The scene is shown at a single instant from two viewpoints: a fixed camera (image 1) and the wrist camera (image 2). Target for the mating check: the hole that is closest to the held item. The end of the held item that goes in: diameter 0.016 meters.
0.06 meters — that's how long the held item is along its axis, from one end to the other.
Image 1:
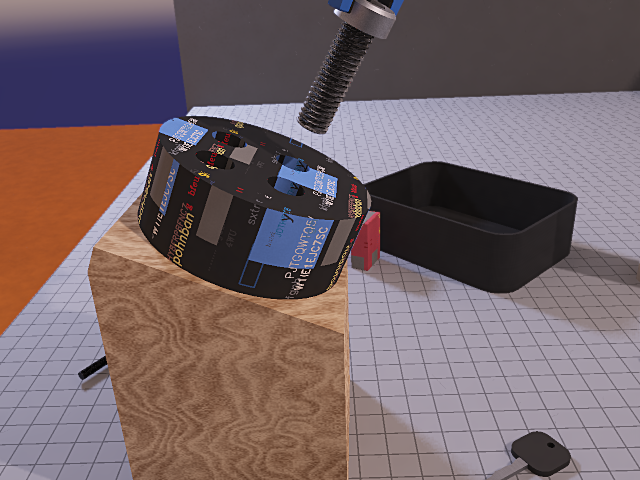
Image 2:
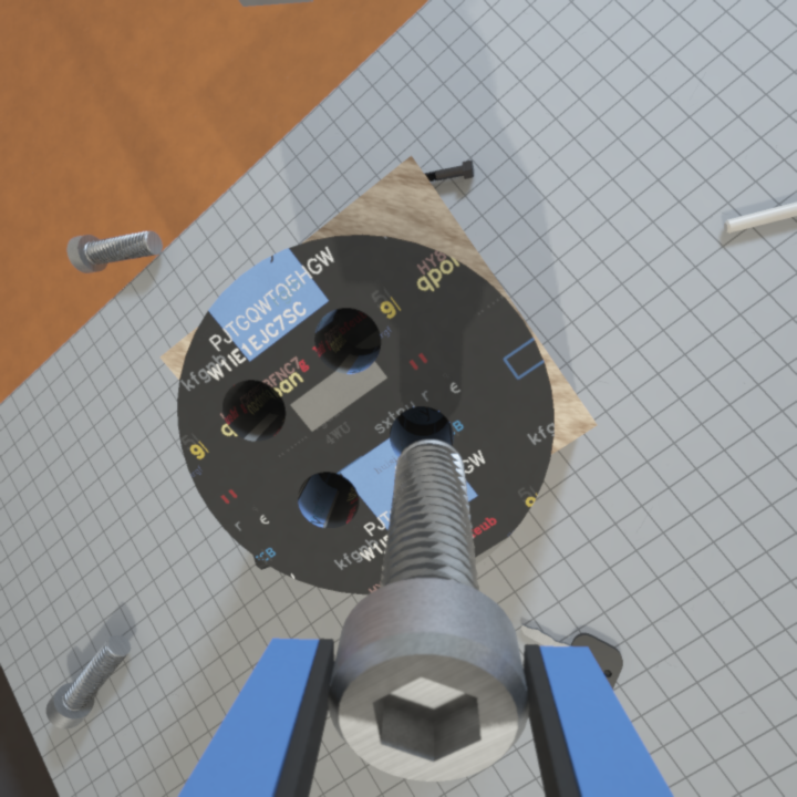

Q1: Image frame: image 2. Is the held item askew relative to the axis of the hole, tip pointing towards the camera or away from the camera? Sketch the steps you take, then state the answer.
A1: If it were straight, the held item would be seen about 24° from end-on
It's seen about 30° from end-on
Its tail end leans 30 - 24 = 6° away from the camera, so its tip points towards the camera
So: towards

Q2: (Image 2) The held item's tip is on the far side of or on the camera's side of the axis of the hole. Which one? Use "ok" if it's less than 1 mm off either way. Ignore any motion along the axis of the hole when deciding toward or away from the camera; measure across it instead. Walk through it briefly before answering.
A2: Image 2: tip at (430, 468), hole at (421, 437)
Image 1: tip at (311, 126), hole at (293, 163)
Let g be the gap along the axis, d the offset away from image 2's camera, and s the offset to the right in image 2
s ≈ 2.4 mm
In image 2 it looks 7.1 mm out along the axis: 0.35 g + 0.94 d - 0.02 s = 7.1
In image 1 it looks 18.9 mm out along the axis: 0.95 g - 0.19 d + 0.25 s = 18.9
Solving: g = 19.3 mm, d = 0.4 mm
So: ok
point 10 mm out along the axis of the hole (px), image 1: (300, 144)
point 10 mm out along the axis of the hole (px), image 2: (420, 451)
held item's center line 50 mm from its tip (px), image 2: (428, 651)
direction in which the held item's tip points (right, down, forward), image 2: [0.04, -0.35, 0.94]
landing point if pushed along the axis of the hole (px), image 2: (430, 438)
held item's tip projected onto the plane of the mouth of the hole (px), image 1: (297, 163)
